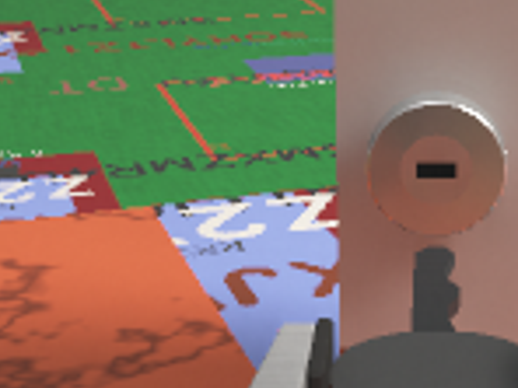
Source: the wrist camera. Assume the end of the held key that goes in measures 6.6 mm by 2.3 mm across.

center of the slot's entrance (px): x=436, y=170
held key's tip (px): x=437, y=253
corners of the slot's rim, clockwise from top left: x=416, y=162, x=456, y=162, x=456, y=177, x=416, y=177
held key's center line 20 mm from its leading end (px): x=437, y=304
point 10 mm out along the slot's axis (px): x=436, y=187
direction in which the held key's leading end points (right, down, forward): [0.00, -0.24, 0.97]
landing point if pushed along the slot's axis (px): x=436, y=170
